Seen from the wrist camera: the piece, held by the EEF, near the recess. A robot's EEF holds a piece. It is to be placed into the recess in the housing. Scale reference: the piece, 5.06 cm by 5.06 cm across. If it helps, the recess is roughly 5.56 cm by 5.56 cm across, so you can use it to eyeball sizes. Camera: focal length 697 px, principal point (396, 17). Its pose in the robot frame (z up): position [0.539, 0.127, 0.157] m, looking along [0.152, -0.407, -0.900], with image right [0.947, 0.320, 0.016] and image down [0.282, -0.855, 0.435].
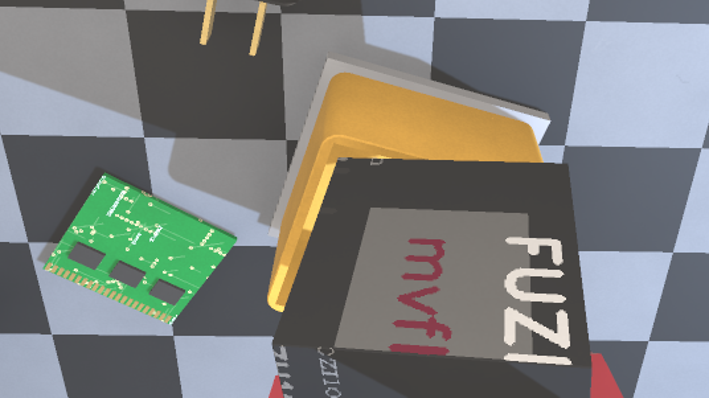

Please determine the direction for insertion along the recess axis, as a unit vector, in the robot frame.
[0.00, 0.00, -1.00]
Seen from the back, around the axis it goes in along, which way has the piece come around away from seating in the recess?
Counterclockwise
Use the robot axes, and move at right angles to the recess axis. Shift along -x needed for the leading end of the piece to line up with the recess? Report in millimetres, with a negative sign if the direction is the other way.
6.1
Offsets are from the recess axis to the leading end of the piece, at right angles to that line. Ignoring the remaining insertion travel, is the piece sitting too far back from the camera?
No.
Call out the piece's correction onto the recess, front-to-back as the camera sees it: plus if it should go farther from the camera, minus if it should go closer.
+12.9 mm
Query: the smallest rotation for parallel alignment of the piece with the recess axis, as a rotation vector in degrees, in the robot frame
[-3, 9, 0]
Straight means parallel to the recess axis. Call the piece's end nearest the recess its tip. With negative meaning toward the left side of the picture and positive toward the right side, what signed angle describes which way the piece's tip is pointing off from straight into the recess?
+9°
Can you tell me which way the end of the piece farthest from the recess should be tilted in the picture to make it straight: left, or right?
Right
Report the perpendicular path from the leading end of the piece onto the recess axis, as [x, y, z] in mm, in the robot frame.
[-6.1, -16.6, 0.0]
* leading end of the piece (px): (455, 246)
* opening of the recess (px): (406, 254)
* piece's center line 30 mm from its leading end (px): (444, 357)
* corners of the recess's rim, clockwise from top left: (333, 143), (548, 199), (467, 347), (275, 304)
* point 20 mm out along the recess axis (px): (408, 317)
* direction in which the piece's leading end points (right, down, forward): [0.14, -0.43, 0.89]
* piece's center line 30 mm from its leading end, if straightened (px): (468, 358)
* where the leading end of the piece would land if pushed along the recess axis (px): (450, 212)
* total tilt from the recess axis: 9 degrees
